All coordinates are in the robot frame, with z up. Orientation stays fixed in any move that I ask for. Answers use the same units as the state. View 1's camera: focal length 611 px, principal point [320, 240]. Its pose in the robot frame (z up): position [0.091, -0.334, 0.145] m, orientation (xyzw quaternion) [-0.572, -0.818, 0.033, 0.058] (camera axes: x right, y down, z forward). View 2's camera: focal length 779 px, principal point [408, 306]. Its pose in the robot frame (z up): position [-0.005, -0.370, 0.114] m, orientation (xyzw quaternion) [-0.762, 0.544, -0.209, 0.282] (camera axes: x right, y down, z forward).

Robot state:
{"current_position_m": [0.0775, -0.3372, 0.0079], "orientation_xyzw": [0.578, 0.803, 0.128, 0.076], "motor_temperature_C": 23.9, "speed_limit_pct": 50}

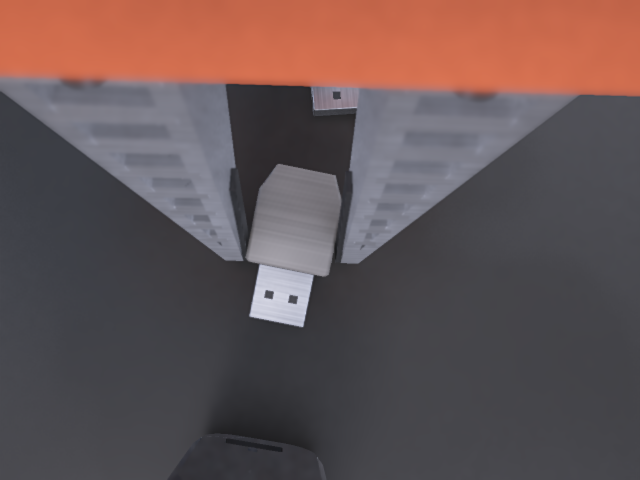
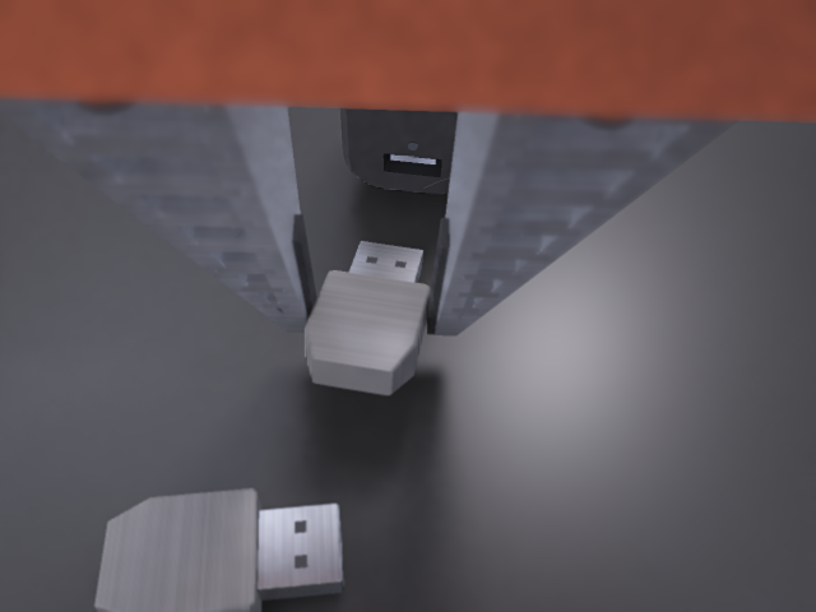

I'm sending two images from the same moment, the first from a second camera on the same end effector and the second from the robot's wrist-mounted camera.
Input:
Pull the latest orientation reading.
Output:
[0.578, 0.803, 0.128, 0.076]
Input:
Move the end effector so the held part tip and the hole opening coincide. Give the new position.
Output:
[0.1039, -0.3326, 0.0079]
